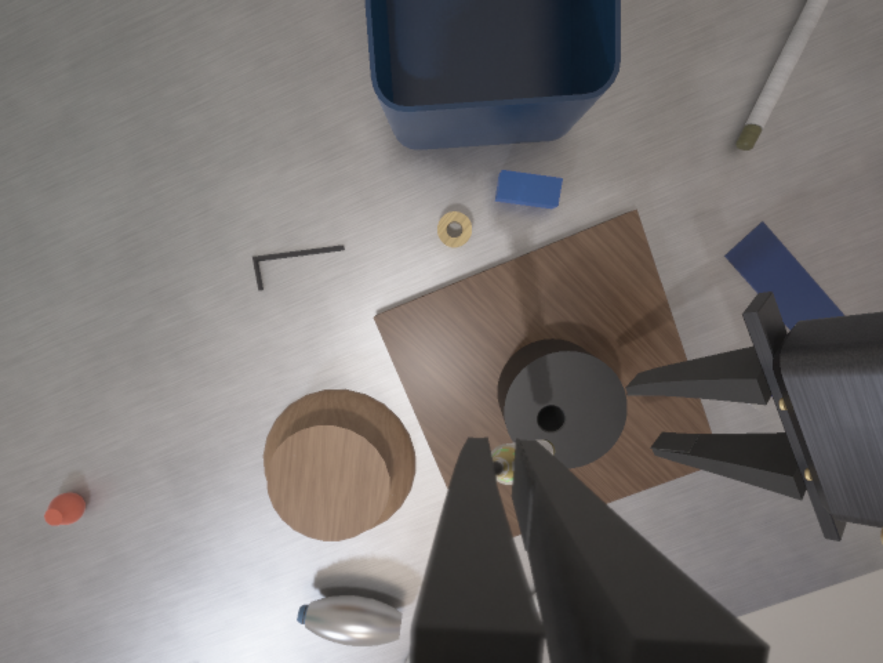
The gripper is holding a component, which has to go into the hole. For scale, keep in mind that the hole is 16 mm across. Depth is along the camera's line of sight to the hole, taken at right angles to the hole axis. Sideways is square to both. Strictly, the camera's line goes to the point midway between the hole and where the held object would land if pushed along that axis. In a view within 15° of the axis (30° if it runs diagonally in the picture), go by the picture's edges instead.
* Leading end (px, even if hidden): (544, 450)
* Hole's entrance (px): (551, 418)
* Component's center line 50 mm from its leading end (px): (532, 454)
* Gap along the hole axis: 48.3 mm
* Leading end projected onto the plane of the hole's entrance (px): (527, 416)
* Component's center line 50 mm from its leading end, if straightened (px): (571, 505)

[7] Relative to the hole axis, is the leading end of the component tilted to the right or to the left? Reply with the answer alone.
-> Right

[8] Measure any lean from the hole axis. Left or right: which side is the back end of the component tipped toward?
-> Left

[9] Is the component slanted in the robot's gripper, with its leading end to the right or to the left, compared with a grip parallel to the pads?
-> Right

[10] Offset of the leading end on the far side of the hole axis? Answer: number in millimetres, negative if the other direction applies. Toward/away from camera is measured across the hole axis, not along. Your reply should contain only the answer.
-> -8.3

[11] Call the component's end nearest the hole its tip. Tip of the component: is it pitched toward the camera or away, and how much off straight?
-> Away, 26°

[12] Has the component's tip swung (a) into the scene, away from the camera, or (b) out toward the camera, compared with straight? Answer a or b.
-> a
